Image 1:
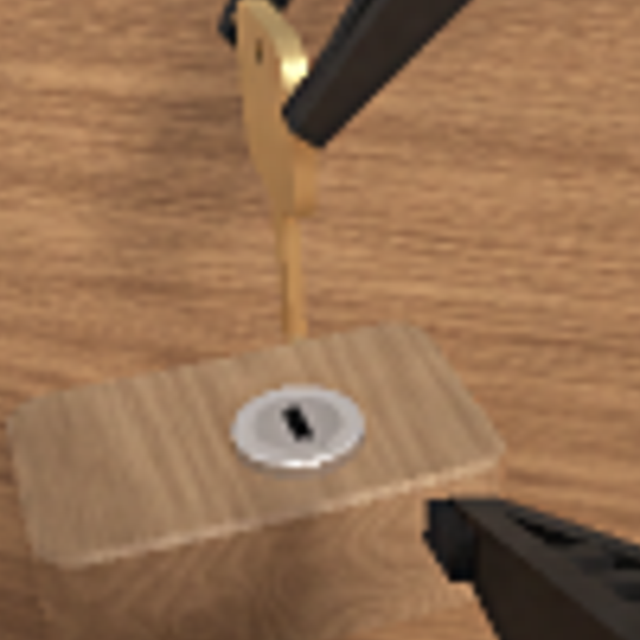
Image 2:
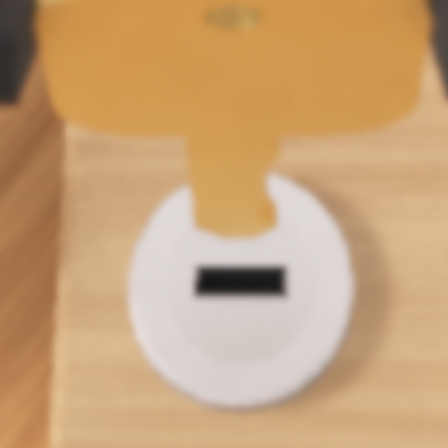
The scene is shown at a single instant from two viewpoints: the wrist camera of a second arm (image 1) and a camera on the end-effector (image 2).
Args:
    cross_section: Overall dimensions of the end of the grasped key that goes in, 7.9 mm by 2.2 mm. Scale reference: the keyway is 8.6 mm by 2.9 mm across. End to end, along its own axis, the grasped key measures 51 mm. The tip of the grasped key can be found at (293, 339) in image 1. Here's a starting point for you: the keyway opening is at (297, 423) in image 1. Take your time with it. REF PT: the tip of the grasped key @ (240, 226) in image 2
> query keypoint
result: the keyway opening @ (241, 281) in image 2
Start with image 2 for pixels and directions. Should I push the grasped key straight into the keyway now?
Yes. It's lined up and straight, so guide it straight in.
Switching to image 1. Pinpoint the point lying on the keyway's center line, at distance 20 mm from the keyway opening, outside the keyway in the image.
(289, 314)
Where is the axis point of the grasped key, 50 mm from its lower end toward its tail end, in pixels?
(268, 25)
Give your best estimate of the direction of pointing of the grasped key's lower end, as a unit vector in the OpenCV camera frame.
[0.10, 0.91, 0.41]
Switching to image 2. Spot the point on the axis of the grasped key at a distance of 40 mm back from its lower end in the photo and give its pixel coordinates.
(234, 32)
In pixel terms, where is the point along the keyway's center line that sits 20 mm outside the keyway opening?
(239, 205)
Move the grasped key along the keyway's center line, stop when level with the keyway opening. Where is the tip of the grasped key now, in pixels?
(242, 284)
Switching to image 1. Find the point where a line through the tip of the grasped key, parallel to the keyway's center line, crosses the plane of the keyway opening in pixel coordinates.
(299, 422)
